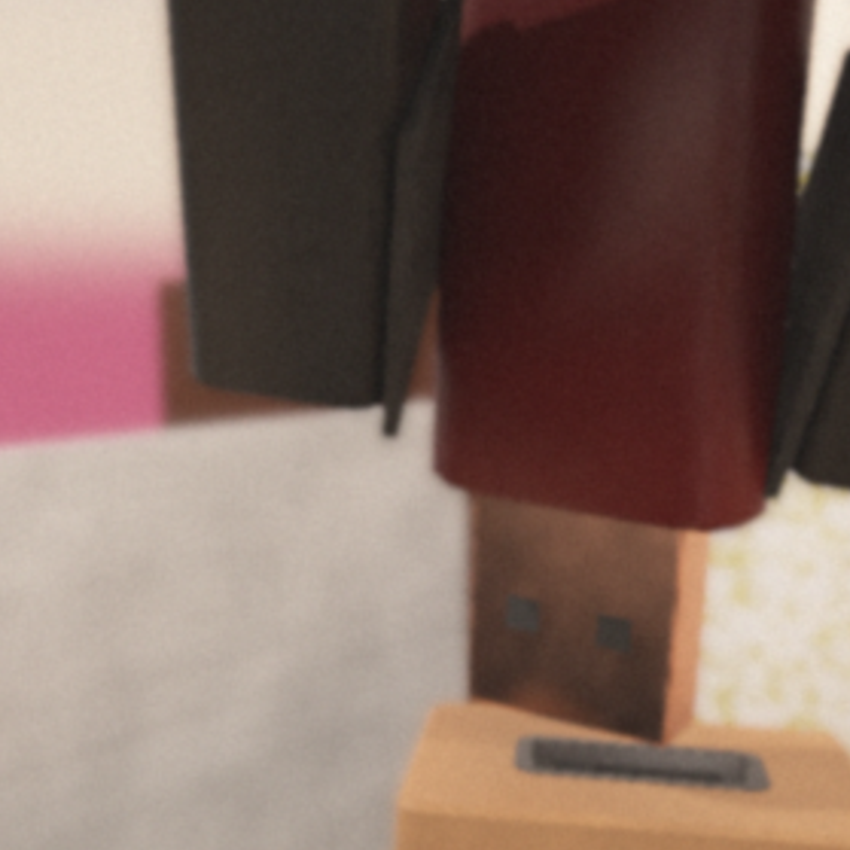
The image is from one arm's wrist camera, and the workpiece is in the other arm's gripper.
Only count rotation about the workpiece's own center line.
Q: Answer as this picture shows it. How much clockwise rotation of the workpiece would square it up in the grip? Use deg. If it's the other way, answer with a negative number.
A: -25

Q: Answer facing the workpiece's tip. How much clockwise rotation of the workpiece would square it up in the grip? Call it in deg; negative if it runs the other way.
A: 25
